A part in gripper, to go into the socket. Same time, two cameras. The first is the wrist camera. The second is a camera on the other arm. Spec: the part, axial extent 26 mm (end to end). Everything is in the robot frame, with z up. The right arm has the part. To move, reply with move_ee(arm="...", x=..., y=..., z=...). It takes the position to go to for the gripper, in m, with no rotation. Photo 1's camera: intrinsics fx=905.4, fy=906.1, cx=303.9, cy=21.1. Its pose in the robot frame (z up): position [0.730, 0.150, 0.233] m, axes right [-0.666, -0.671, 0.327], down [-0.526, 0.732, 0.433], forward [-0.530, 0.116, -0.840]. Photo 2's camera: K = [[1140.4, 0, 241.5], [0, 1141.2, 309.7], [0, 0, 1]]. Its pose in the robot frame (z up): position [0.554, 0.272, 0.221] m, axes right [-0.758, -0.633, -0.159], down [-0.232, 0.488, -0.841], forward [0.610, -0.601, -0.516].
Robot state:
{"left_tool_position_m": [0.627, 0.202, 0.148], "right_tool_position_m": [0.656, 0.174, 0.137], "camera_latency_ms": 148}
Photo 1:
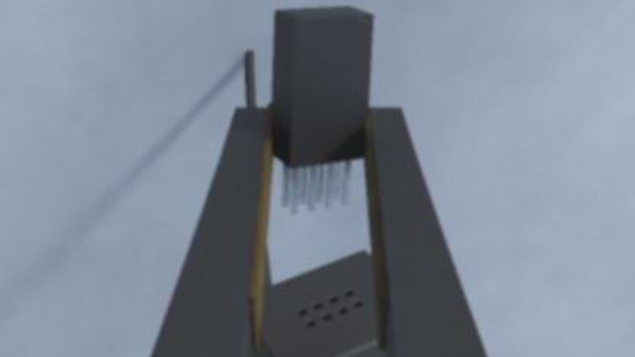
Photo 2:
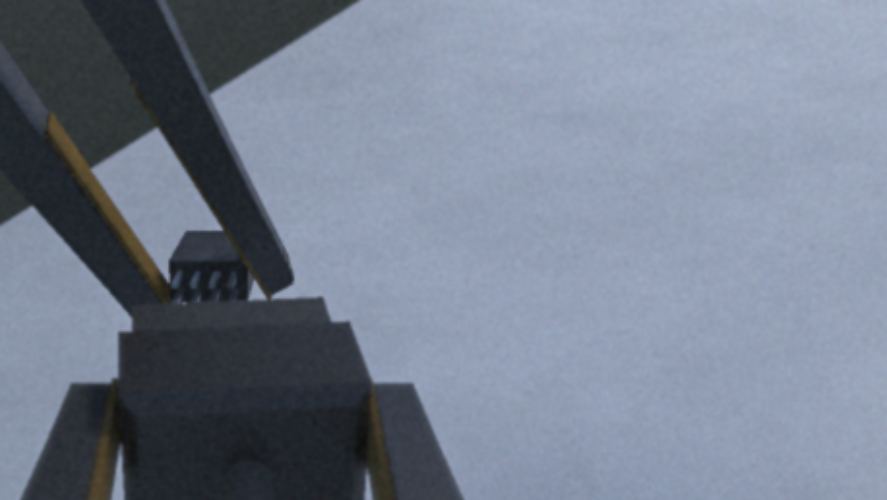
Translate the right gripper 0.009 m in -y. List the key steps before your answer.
Now at [0.656, 0.174, 0.137]
Move by [0.000, -0.009, 0.000]
x: 0.656 + 0.000 = 0.656
y: 0.174 - 0.009 = 0.165
z: 0.137 + 0.000 = 0.137
So: move_ee(arm="right", x=0.656, y=0.165, z=0.137)
